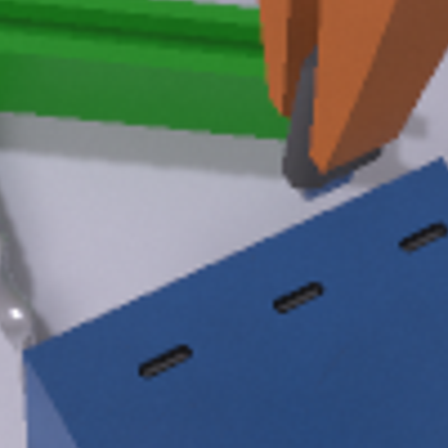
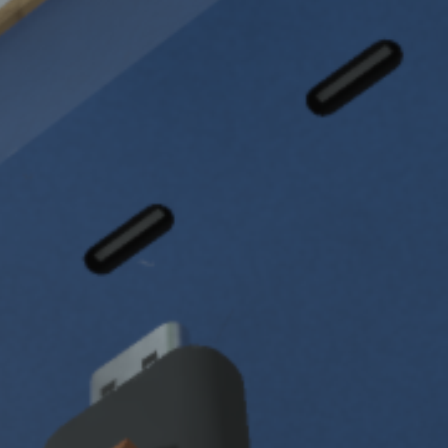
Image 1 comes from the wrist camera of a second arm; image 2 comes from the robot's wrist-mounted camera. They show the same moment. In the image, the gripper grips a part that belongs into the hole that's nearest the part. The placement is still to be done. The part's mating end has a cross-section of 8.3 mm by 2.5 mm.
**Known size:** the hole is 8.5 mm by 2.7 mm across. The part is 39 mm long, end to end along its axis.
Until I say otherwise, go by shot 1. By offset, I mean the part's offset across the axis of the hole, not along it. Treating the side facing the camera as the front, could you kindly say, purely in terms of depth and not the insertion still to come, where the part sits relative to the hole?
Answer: Behind it
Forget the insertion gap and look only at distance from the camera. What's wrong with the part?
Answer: Too far from the camera.
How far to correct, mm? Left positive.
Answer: 1.9 mm
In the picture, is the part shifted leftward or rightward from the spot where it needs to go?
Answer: It's shifted rightward.
